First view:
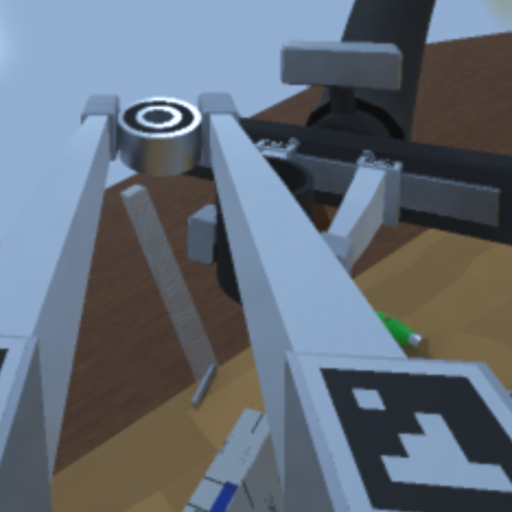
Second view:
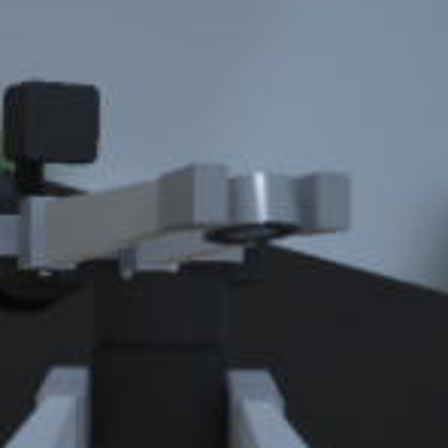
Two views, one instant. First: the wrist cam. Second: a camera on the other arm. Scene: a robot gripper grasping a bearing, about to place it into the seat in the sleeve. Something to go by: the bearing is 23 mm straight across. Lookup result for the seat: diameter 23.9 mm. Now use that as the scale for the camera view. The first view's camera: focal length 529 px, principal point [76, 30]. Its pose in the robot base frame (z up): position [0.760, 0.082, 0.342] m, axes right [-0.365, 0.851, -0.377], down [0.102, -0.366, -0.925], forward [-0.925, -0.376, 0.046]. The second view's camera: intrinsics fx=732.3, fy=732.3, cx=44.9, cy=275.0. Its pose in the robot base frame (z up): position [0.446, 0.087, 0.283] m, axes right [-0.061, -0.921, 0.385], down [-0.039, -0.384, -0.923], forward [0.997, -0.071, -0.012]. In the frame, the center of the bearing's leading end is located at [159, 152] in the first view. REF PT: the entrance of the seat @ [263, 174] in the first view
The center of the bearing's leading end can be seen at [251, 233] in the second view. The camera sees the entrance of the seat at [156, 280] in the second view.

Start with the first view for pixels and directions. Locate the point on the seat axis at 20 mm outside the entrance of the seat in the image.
[263, 110]

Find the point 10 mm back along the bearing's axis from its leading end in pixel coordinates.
[158, 120]

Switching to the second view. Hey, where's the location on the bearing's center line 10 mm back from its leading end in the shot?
[247, 193]

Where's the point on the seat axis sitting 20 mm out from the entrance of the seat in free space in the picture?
[156, 186]

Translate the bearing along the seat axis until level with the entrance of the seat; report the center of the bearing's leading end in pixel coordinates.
[252, 285]

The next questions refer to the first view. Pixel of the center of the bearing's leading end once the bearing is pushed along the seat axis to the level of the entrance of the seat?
[161, 192]

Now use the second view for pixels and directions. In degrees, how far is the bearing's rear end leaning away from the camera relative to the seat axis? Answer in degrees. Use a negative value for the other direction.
6.6

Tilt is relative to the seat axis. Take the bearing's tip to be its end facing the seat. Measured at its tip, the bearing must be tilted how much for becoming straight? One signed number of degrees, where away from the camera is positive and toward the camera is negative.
+6.6°

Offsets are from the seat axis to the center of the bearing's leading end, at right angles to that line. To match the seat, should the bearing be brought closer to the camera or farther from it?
Closer

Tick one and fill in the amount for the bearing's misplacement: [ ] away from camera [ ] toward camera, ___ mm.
Away from camera, 25.0 mm

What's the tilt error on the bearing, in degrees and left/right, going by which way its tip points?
3.8° right
